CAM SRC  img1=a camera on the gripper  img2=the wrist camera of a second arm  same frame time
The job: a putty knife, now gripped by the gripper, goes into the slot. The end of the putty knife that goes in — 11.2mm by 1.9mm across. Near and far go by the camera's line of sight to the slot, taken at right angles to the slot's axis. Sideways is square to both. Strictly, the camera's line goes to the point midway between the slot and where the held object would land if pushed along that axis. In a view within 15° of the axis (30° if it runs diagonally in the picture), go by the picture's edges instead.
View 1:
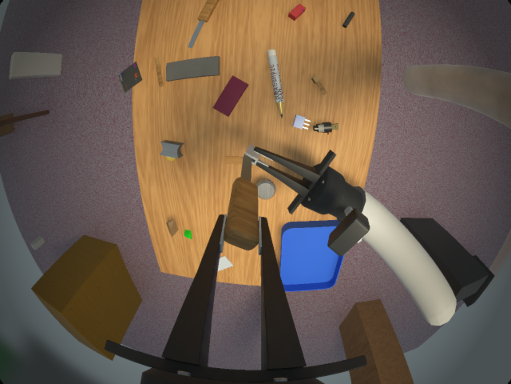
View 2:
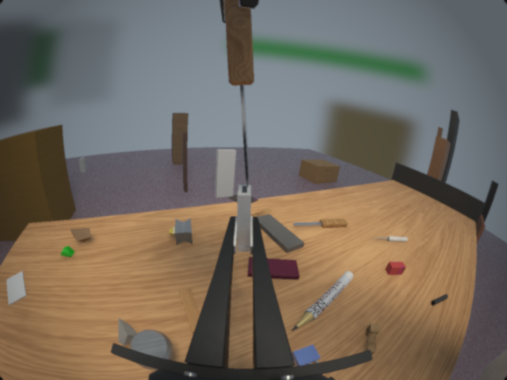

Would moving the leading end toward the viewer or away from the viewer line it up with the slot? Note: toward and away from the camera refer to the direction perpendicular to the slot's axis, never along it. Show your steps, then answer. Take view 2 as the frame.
View 2: leading end at [248, 183], slot at [244, 189]
View 1: leading end at [247, 156], slot at [250, 159]
Let g be the gap along the axis, d the offset away from view 2's camera, and s the offset to the right in view 2
s ≈ 2.3 mm
In view 2 it looks 4.2 mm out along the axis: 0.93 g + 0.37 d = 4.2
In view 1 it looks -4.3 mm across the axis (right is positive): -0.99 d + 0.14 s = -4.3
Solving: g = 2.7 mm, d = 4.7 mm
Final answer: toward

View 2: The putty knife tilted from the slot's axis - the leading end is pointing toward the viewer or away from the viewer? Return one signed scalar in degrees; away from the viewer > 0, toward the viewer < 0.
8

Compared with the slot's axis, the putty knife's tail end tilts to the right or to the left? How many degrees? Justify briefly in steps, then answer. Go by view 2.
Leading end at [248, 183]
50 mm back along its center line: [243, 112]
If it were straight, that would be at [250, 111]
The difference has a component of 6.0 px to the left
At about 1.57 px/mm, that's 6.0 / 1.57 = 3.8 mm
Its tail end leans asin(3.8 / 50) = 4° that way, so its leading end points to the right
Final answer: left, 4°

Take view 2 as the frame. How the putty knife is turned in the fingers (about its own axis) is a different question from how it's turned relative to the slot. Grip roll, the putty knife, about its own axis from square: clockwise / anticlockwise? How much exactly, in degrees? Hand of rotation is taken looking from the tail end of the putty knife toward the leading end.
clockwise, 27°

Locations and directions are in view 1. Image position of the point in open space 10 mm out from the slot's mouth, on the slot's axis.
[249, 161]

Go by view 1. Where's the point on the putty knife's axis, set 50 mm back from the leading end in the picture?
[246, 176]

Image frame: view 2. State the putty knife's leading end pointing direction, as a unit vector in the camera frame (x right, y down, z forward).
[0.04, 0.87, 0.50]

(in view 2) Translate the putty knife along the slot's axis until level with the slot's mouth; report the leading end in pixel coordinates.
[247, 187]

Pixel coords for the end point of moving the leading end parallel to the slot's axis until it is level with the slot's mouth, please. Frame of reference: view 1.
[248, 155]
